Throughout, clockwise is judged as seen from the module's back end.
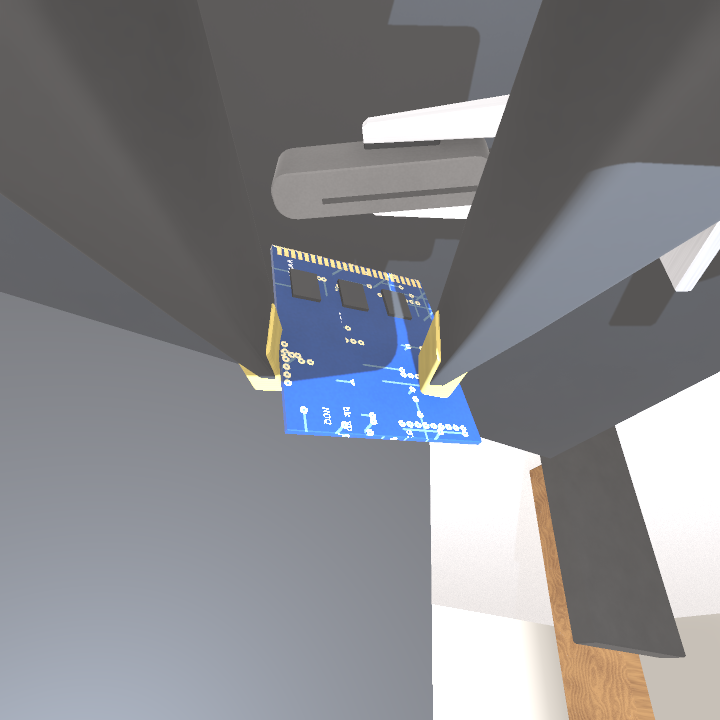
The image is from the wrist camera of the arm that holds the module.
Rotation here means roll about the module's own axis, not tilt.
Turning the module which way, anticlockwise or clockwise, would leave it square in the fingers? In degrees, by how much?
anticlockwise, 22.2°
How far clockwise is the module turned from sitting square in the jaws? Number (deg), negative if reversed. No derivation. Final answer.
22.2
